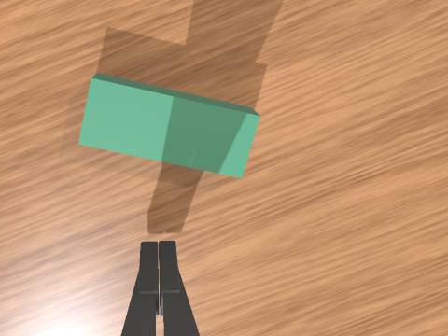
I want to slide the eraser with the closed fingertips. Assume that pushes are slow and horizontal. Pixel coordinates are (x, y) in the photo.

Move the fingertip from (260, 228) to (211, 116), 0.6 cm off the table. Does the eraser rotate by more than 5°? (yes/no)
yes
